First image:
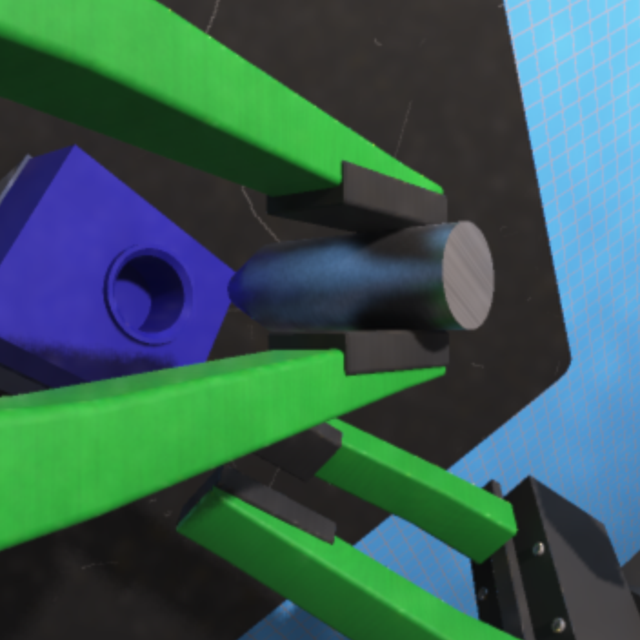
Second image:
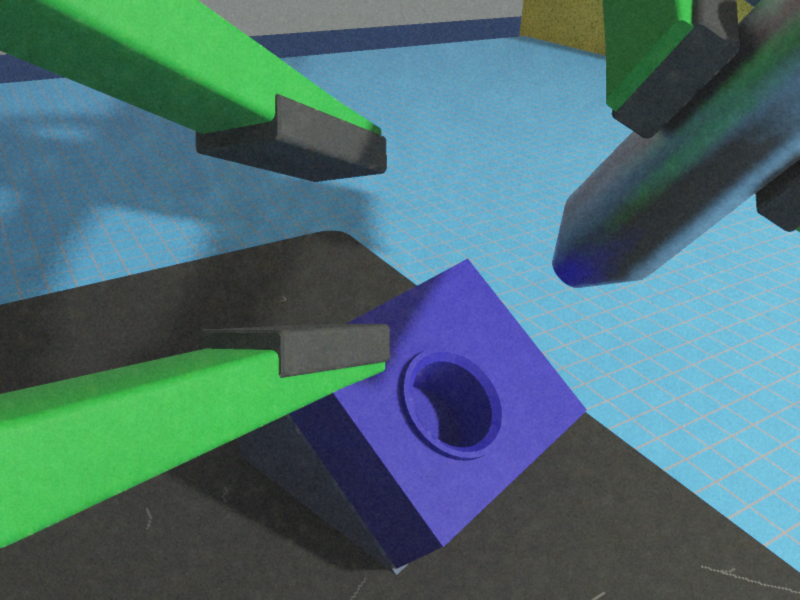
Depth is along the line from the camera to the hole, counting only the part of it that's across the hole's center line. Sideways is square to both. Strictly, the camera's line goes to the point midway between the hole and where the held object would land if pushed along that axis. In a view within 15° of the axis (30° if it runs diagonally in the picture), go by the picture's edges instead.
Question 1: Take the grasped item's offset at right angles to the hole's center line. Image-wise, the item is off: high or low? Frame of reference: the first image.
Low
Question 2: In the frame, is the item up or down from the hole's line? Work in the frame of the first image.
It's down from the line in the frame.
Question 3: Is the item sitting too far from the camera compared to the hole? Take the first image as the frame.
No
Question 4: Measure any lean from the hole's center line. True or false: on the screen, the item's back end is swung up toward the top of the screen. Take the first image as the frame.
False
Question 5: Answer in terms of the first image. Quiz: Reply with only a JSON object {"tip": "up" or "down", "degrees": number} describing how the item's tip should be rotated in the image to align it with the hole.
{"tip": "down", "degrees": 2}
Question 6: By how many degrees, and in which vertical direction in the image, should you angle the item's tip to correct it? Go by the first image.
2° down
